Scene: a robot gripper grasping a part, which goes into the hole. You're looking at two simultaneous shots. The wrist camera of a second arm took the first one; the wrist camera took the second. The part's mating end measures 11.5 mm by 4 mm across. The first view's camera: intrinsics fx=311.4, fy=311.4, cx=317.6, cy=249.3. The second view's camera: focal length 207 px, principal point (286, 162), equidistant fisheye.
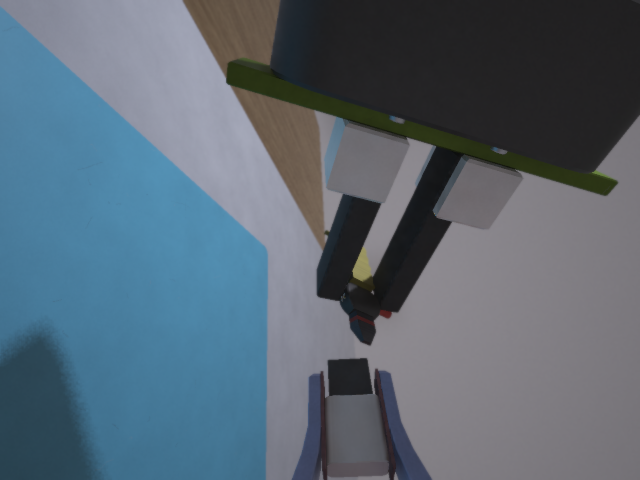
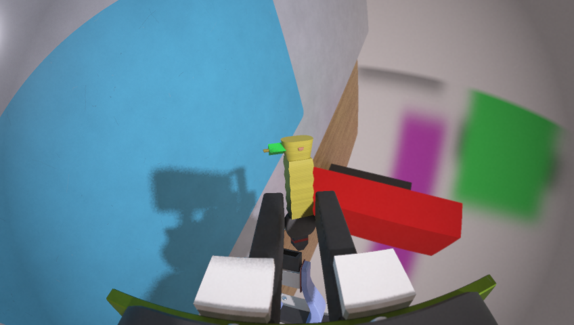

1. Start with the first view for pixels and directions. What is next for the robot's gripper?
Turn the part 35° clockwise, as seen from its rear end. Shift the part 8 mm left and 1 mm away from the camera. Then guide it straight in.
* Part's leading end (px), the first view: (366, 343)
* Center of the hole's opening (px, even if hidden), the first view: (347, 364)
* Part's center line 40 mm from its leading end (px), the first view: (355, 276)
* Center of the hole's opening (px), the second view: (290, 253)
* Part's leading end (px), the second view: (300, 249)
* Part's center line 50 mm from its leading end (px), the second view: (298, 180)
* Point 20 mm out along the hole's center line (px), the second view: (288, 231)
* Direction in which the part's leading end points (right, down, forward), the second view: [0.06, 0.93, 0.36]
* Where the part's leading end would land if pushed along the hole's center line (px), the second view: (300, 257)
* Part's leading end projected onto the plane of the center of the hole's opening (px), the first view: (369, 360)
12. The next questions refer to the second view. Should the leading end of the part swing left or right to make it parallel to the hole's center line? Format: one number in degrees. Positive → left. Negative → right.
0
